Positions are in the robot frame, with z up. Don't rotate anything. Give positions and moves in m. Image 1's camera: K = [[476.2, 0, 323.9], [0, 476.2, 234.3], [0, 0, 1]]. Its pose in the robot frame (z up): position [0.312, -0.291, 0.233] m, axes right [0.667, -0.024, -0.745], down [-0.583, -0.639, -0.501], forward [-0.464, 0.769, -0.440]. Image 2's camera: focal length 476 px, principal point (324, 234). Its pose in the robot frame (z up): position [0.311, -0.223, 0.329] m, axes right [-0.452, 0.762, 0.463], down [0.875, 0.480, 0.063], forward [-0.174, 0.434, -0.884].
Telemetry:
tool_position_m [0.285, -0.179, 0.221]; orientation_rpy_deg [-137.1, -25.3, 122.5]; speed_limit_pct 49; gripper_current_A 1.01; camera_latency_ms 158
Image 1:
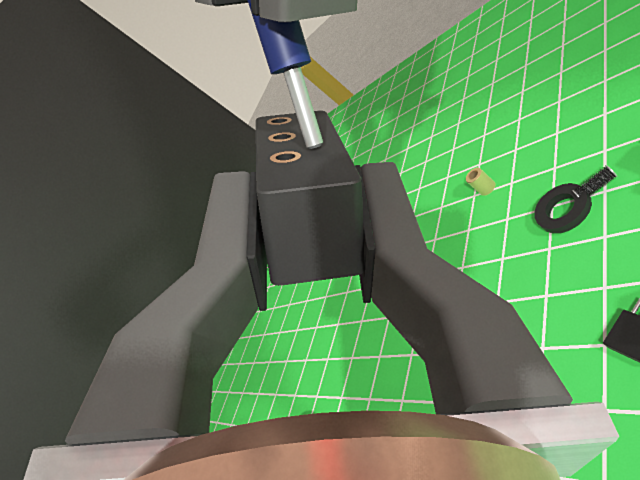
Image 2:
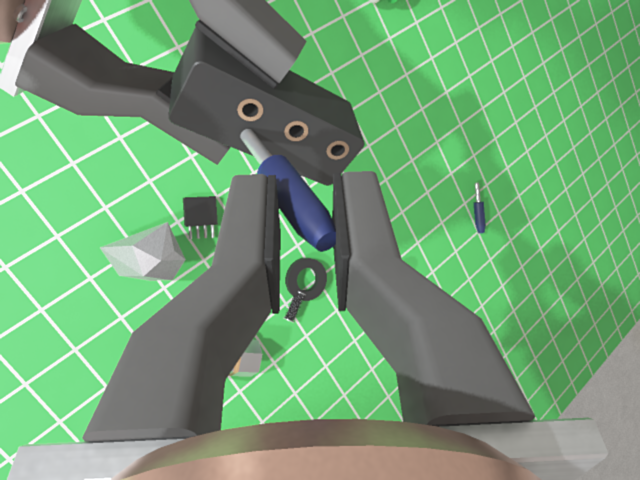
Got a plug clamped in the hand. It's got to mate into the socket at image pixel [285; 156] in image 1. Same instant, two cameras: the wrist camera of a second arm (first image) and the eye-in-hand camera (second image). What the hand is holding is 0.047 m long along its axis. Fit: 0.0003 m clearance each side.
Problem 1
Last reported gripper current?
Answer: 1.01 A

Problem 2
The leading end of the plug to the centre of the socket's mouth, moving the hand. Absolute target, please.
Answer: [0.280, -0.182, 0.226]
